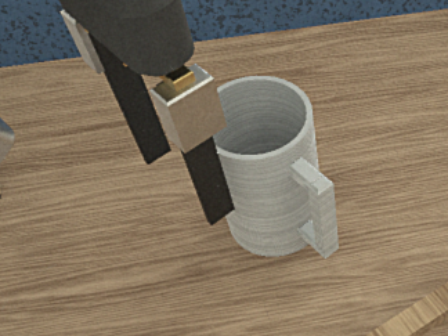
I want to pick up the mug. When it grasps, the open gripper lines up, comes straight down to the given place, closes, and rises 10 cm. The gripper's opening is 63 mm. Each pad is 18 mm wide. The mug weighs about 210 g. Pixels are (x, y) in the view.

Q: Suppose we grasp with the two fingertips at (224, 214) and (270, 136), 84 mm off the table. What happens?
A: It's held firmly, and lifts cleanly.
